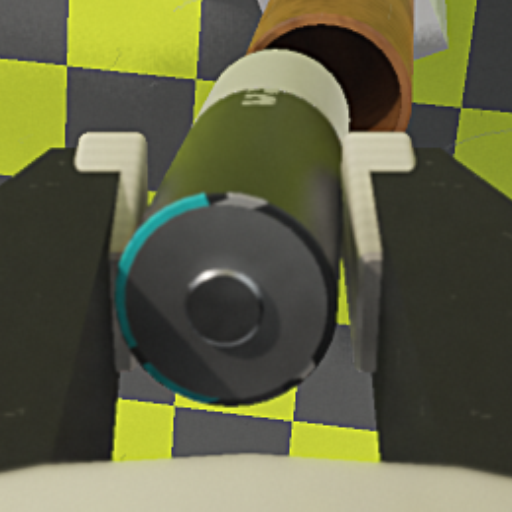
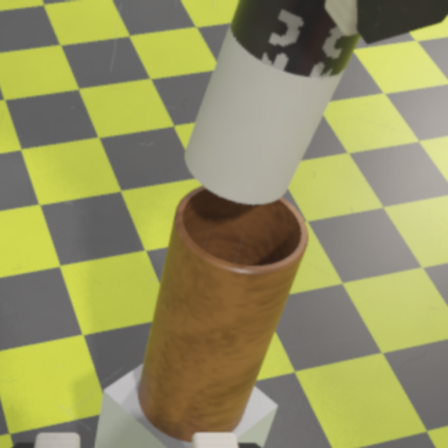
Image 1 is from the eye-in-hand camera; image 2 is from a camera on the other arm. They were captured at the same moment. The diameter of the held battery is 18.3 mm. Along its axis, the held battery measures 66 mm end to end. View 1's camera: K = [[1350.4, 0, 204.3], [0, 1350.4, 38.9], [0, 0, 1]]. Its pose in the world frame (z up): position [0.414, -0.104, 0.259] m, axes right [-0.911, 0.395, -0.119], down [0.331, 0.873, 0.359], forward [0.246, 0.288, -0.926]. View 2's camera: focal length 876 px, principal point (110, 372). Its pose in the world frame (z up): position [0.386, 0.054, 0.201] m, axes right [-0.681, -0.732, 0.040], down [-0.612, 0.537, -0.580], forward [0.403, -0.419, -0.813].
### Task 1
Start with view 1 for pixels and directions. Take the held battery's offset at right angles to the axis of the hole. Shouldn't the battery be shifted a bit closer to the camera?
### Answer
Yes
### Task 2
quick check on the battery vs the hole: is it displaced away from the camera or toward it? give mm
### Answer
away from the camera, 1.6 mm
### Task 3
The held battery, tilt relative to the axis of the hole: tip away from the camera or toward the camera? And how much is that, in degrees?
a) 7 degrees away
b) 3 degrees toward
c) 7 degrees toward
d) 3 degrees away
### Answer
a
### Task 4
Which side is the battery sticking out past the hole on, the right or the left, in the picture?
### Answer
left
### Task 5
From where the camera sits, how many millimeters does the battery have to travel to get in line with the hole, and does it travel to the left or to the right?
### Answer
5.1 mm, to the right
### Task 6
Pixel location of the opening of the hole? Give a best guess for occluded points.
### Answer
(322, 99)
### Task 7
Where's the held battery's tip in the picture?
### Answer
(277, 119)
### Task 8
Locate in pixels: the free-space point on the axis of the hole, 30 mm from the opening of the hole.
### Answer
(303, 186)
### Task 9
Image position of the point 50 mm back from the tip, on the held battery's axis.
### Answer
(241, 244)
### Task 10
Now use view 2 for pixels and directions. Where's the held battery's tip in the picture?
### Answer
(236, 169)
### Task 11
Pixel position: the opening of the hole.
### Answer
(242, 223)
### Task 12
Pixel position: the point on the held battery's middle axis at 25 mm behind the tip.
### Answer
(292, 34)
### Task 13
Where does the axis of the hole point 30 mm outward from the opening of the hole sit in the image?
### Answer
(287, 67)
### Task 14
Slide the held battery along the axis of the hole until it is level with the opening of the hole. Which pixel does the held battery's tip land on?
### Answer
(226, 204)
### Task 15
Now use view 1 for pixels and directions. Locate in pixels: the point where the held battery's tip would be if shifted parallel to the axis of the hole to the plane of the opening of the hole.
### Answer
(283, 100)
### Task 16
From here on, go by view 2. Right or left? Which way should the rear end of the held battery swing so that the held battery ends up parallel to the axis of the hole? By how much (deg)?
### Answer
left, 7 degrees
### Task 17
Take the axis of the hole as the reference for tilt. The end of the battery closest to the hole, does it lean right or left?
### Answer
It leans left.
